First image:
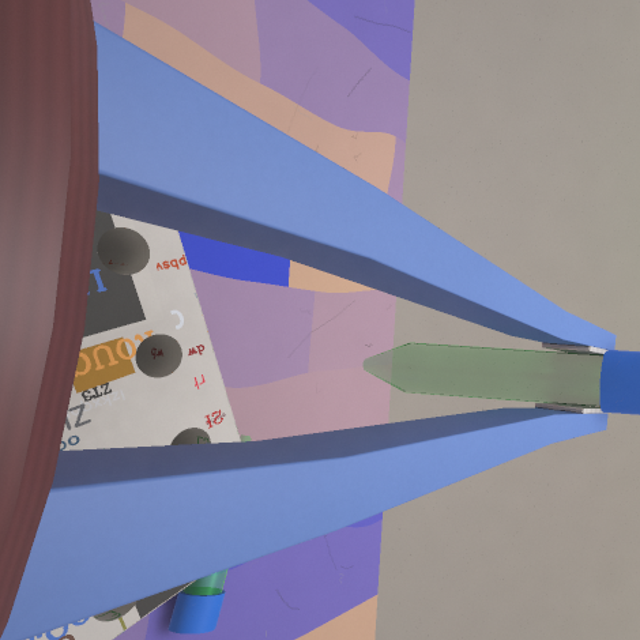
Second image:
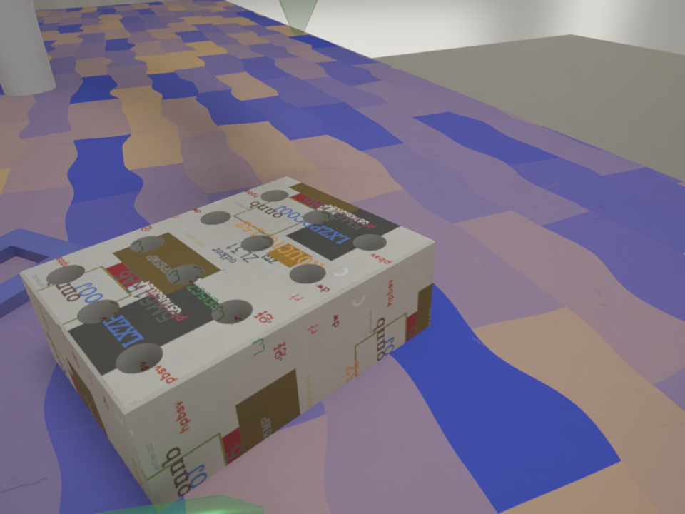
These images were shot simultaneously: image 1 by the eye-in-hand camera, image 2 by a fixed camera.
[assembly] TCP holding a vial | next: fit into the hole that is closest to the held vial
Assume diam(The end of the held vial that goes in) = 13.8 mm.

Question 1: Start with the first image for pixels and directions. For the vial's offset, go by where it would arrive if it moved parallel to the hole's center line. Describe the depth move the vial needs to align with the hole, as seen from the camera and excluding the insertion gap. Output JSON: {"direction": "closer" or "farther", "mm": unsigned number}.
{"direction": "farther", "mm": 5.2}
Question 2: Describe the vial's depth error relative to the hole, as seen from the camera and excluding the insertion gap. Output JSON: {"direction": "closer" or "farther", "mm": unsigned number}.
{"direction": "closer", "mm": 5.2}
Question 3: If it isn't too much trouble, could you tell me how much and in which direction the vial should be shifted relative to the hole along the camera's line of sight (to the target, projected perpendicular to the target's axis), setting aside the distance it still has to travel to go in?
5.2 mm away from the camera
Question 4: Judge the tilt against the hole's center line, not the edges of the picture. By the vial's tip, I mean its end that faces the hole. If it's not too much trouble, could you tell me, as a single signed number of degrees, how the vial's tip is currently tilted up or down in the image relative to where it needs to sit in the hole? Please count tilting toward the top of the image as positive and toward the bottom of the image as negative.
-2.1°
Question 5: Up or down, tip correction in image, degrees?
Up 2.1°
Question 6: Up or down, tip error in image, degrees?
Down 2.1°
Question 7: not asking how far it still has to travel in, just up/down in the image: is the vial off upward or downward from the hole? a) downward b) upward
b
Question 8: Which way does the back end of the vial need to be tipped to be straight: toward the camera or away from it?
The back end needs to be tipped toward the camera.
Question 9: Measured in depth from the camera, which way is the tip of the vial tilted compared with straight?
Toward the camera
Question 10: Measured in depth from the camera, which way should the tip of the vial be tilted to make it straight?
Away from the camera
